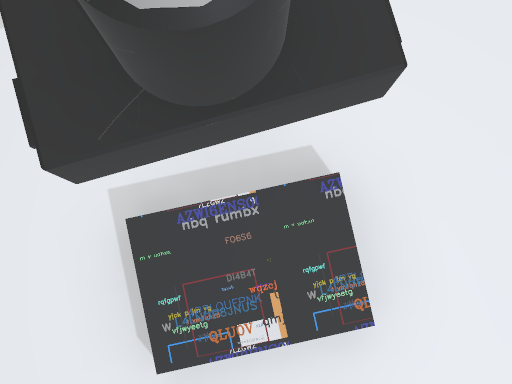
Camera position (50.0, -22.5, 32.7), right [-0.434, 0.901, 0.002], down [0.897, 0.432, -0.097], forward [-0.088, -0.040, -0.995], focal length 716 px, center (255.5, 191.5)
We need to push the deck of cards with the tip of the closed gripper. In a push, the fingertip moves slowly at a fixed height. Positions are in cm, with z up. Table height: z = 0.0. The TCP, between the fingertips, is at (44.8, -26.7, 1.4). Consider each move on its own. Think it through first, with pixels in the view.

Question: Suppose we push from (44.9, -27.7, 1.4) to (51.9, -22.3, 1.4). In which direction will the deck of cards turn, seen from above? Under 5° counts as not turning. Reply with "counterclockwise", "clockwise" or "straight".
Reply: Center of mass: (249, 271)
Path: (197, 106) to (240, 303)
Looking along the push, its line passes 0.7 cm right of the center of mass.
Pushing on the right turns it counterclockwise.
Answer: counterclockwise

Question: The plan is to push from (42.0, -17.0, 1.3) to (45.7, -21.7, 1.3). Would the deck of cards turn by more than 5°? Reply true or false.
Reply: Center of mass: (249, 271)
Path: (444, 151) to (312, 180)
Looking along the push, its line passes 3.3 cm right of the center of mass.
Pushing on the right turns it counterclockwise.
Answer: true

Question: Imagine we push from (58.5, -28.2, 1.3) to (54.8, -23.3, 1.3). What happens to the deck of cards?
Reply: Center of mass: (249, 271)
Path: (48, 381) to (188, 352)
Looking along the push, its line passes 2.9 cm right of the center of mass.
Pushing on the right turns it counterclockwise.
Answer: It slides, and turns counterclockwise by about 10° (seen from above).

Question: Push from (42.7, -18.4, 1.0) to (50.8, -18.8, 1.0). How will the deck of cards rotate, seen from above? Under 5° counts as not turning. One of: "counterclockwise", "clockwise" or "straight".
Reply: Center of mass: (249, 271)
Path: (408, 152) to (324, 314)
Looking along the push, its line passes 3.8 cm left of the center of mass.
Pushing on the left turns it clockwise.
Answer: clockwise
